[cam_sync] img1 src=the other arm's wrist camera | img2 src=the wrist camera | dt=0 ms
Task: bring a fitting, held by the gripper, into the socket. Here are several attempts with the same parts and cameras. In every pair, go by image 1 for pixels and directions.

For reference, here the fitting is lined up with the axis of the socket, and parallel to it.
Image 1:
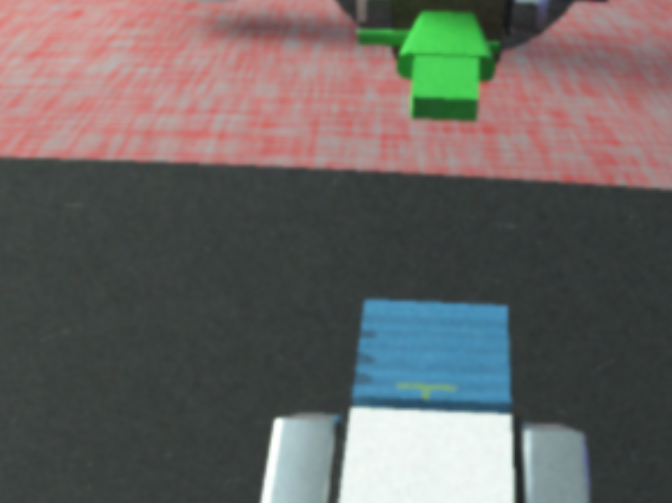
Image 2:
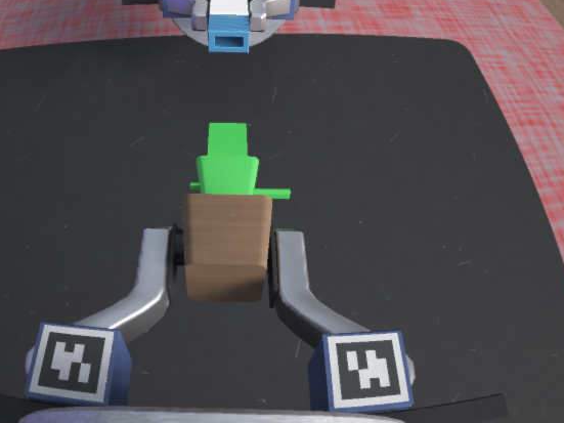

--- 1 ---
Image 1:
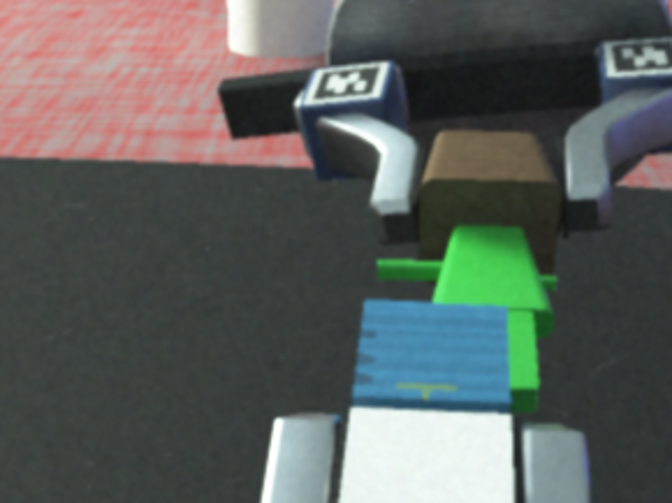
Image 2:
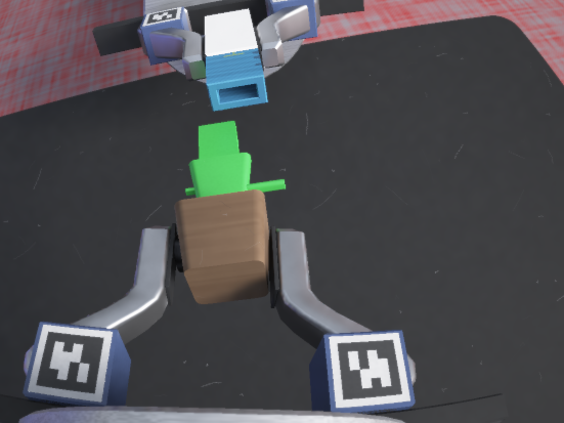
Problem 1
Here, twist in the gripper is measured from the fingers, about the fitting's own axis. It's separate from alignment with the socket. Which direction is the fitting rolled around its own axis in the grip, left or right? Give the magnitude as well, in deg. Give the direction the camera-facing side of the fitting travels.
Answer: right, 10 degrees
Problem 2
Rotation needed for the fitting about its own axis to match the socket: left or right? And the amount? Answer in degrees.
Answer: right, 1 degree
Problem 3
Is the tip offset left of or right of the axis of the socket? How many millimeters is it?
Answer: right, 7.7 mm
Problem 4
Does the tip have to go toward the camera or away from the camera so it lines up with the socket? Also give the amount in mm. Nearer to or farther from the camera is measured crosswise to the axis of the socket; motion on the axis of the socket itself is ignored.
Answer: toward, 12.0 mm
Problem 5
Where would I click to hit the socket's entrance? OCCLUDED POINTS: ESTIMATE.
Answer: [434, 332]
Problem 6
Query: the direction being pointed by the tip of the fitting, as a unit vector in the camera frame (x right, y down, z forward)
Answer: [-0.03, 0.62, -0.79]

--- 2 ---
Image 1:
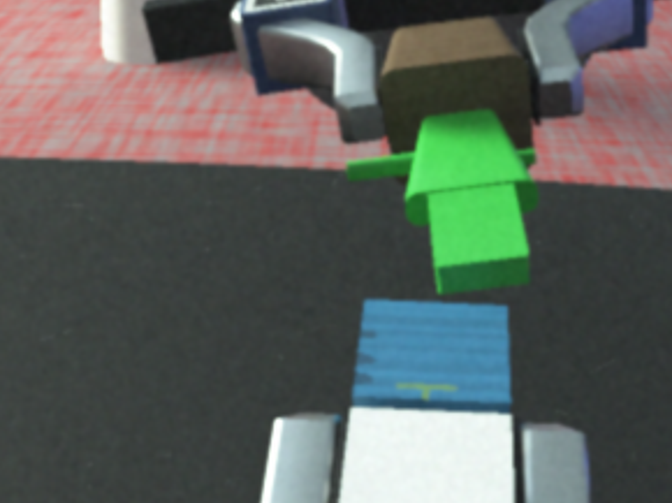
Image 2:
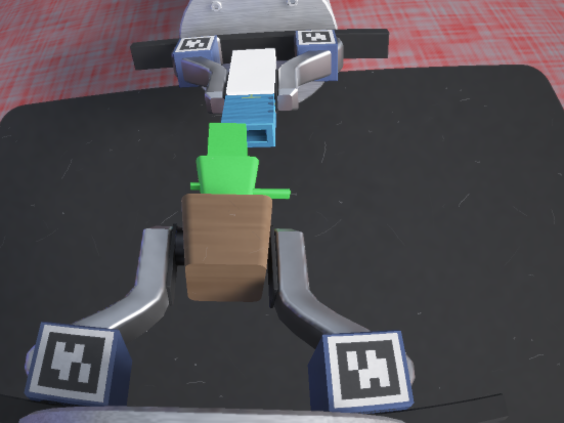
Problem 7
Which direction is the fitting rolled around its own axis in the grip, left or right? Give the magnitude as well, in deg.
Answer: 0 degrees
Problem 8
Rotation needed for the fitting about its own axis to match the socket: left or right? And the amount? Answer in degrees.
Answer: right, 8 degrees
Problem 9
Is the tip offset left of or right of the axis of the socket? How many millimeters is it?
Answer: right, 5.9 mm
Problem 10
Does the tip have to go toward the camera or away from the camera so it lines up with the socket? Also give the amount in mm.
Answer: away, 6.5 mm
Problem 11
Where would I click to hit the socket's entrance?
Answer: [434, 332]
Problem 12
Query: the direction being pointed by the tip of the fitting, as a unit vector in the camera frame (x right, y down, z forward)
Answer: [0.05, 0.63, -0.78]

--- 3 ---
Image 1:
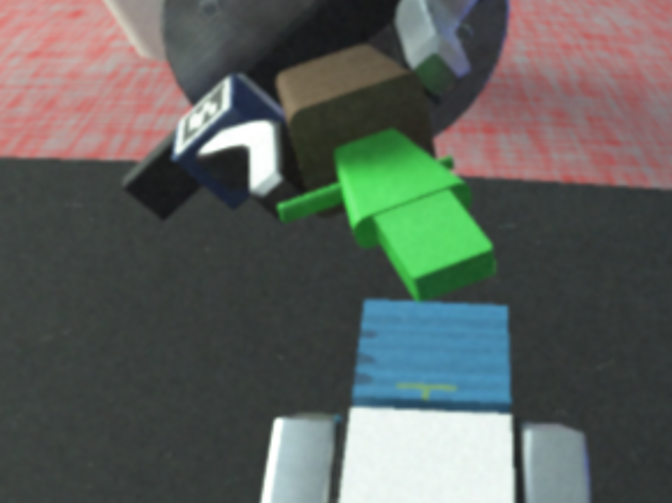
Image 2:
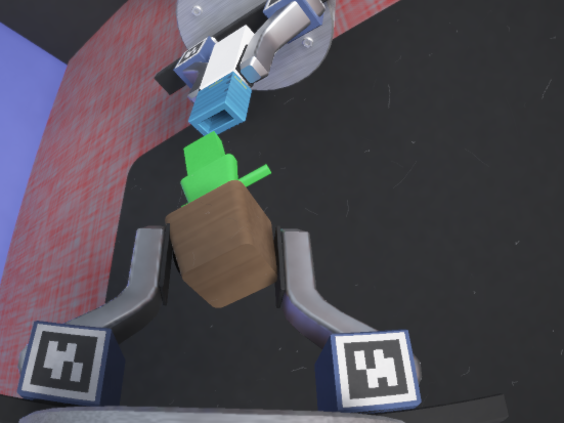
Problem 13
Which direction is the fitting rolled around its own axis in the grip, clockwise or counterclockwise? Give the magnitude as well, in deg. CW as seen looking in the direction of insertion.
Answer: counterclockwise, 30 degrees
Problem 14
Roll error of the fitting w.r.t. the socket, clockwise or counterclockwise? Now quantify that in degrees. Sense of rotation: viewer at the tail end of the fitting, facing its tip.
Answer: clockwise, 11 degrees
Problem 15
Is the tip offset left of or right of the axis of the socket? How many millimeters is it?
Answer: right, 2.5 mm
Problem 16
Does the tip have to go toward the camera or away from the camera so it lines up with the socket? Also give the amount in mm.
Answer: away, 1.0 mm
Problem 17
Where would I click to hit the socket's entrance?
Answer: [434, 332]
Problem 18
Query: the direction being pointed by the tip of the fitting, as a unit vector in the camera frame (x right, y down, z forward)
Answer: [0.35, 0.56, -0.75]

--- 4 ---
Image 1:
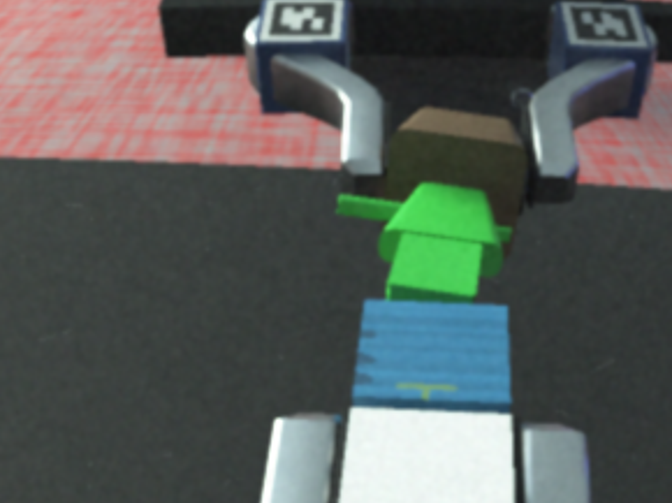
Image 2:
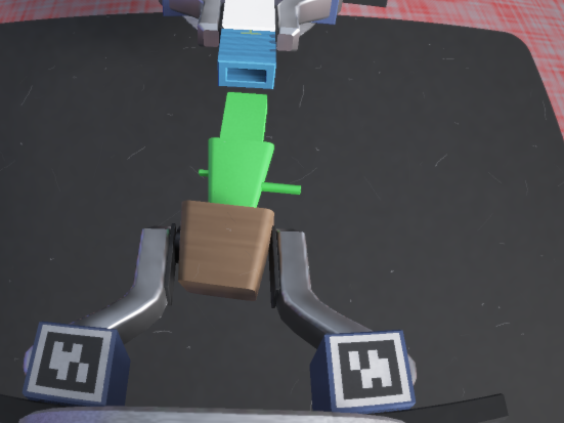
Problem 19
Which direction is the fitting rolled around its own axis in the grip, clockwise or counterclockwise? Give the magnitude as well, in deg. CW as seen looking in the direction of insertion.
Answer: counterclockwise, 6 degrees
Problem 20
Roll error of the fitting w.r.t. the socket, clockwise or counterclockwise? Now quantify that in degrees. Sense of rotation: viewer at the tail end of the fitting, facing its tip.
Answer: counterclockwise, 4 degrees
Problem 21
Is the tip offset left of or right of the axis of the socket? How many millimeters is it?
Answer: left, 0.8 mm
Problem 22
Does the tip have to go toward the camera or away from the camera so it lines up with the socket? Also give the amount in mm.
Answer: toward, 1.8 mm
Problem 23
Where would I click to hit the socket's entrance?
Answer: [434, 332]
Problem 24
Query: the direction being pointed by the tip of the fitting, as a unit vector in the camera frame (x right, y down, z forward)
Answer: [-0.11, 0.46, -0.88]
